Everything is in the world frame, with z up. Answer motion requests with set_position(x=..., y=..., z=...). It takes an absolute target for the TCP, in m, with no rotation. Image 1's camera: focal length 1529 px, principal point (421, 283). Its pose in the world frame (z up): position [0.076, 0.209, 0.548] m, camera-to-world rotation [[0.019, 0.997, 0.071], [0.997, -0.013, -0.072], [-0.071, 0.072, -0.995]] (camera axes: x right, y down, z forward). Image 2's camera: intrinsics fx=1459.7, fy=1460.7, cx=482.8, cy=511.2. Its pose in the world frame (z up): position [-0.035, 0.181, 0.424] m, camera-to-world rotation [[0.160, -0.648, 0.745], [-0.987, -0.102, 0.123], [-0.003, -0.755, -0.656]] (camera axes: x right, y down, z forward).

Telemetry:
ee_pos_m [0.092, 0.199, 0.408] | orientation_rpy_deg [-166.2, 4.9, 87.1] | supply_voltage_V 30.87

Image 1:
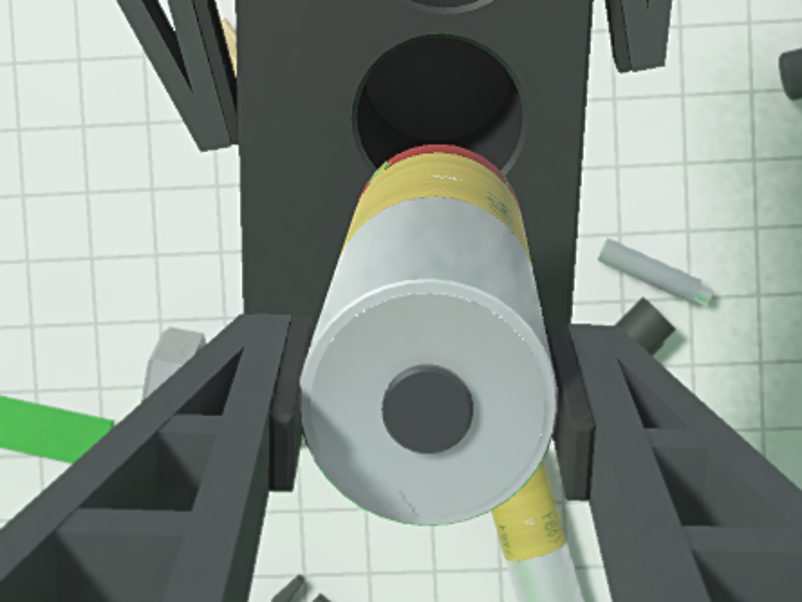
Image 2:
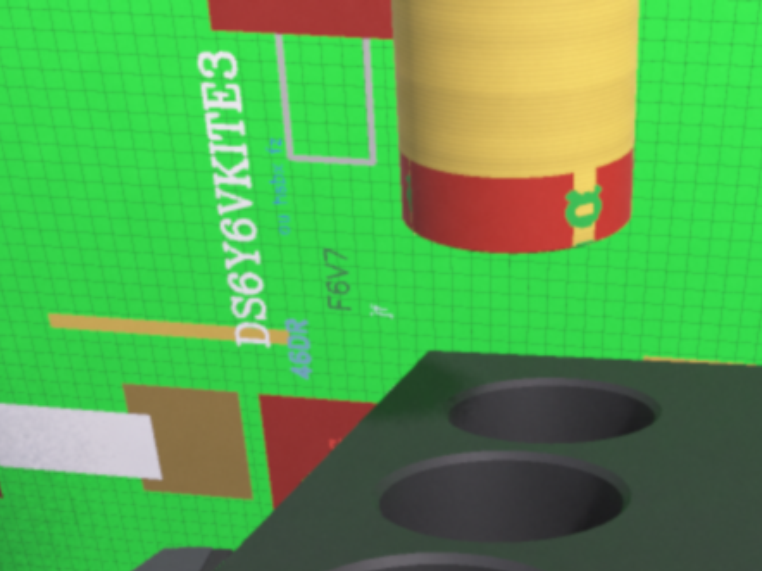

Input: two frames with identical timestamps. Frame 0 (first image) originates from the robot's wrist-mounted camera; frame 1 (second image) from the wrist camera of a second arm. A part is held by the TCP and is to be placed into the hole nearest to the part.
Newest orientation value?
[-166.2, 4.9, 87.1]
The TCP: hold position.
set_position(x=0.092, y=0.199, z=0.408)
